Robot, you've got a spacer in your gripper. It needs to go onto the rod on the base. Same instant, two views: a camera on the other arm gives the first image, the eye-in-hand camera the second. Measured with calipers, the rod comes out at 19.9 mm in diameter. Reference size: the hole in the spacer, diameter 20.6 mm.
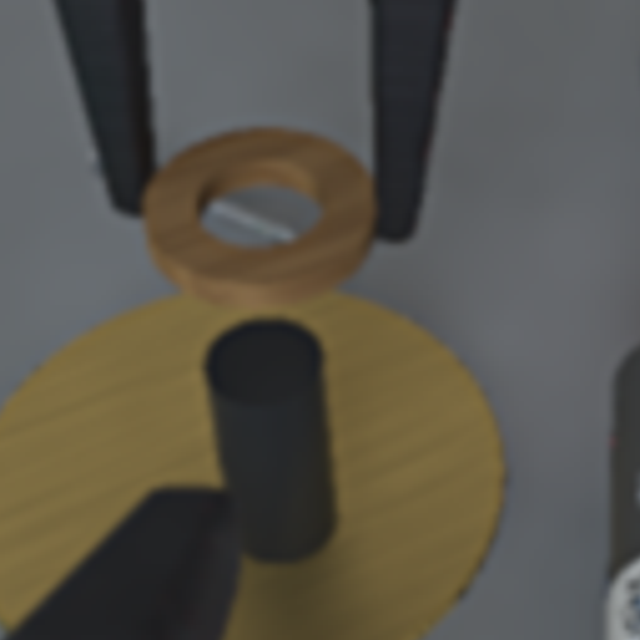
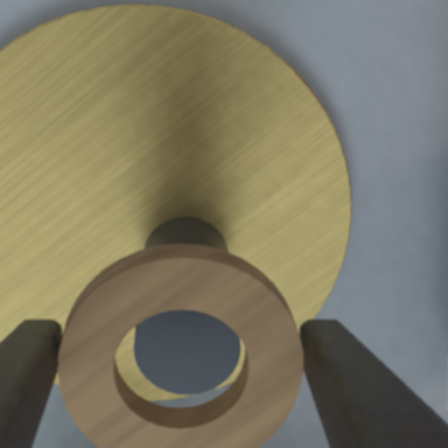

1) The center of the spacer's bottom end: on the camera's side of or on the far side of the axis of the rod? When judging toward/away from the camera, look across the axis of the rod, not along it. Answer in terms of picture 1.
far side

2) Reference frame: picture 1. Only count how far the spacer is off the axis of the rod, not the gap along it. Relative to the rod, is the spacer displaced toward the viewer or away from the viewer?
Away from the viewer
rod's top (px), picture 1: [263, 360]
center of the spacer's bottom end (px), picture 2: [180, 351]
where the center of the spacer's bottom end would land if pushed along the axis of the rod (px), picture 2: [180, 295]

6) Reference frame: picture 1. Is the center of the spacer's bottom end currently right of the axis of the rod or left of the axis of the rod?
right

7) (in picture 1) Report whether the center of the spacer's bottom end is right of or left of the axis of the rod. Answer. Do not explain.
right
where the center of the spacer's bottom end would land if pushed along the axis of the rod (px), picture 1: [272, 311]
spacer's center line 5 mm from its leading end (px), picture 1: [260, 204]

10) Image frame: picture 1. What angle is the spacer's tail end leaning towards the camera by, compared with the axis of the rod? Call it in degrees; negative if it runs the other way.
-0.2
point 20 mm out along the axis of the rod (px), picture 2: [188, 414]
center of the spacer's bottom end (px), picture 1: [262, 227]
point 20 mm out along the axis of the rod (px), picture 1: [252, 272]
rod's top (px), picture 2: [187, 348]
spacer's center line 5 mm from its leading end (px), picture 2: [181, 368]

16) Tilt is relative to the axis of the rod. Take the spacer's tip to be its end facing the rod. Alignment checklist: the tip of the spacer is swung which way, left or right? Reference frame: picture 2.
left
